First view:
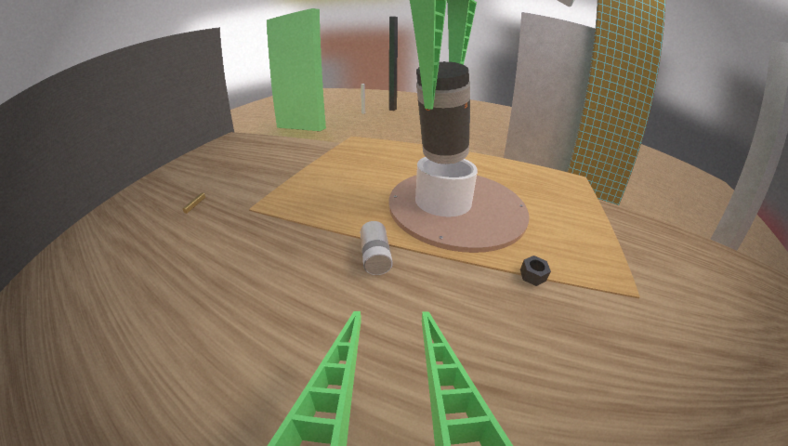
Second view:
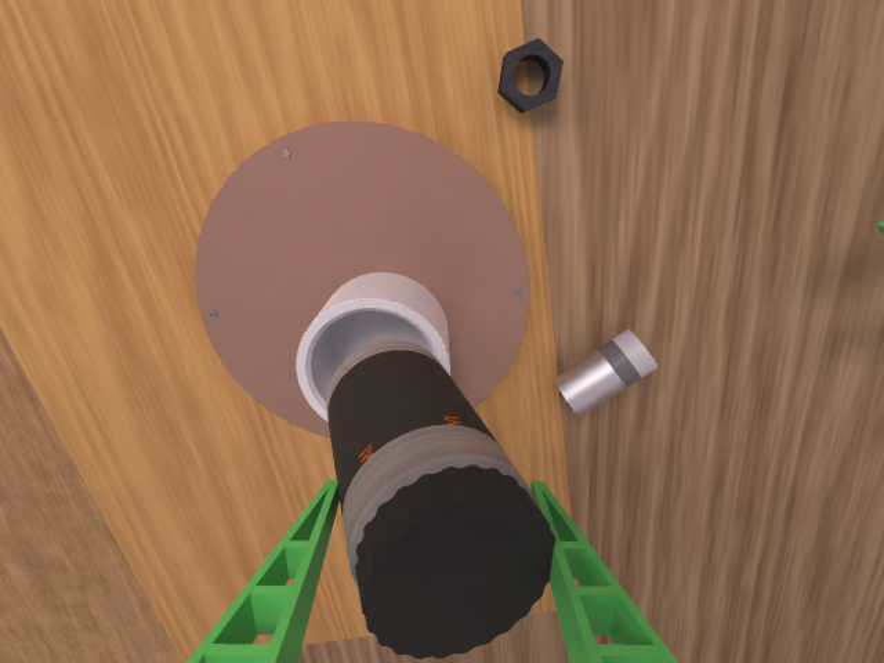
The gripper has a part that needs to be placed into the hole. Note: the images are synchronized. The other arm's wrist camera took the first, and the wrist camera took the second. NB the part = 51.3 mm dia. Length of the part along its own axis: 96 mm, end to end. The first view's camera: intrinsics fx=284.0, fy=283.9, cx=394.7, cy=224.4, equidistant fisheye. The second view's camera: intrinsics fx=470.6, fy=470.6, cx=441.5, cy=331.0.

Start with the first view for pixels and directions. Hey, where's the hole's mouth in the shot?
(447, 165)
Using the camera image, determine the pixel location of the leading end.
(445, 151)
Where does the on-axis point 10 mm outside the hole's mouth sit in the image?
(448, 157)
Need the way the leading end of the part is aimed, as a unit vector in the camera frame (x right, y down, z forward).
[0.13, 0.64, 0.76]
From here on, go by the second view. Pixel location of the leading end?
(388, 395)
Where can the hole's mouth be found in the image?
(373, 372)
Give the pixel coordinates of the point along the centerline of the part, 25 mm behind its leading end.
(401, 426)
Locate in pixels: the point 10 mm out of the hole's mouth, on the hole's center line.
(370, 382)
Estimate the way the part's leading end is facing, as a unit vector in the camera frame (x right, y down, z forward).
[-0.29, -0.34, 0.89]
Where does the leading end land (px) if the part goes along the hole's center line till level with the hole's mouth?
(392, 373)
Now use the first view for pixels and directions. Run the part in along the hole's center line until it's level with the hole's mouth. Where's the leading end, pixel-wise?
(444, 168)
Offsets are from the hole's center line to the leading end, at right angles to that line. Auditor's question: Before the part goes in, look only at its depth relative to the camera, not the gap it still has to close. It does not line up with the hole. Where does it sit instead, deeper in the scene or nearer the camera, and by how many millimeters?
Nearer the camera, 8.3 mm
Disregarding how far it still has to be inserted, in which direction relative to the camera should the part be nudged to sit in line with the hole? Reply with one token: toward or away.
away
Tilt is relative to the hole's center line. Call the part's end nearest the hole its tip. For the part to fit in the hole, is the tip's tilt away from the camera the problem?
Yes
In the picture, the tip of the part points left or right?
right
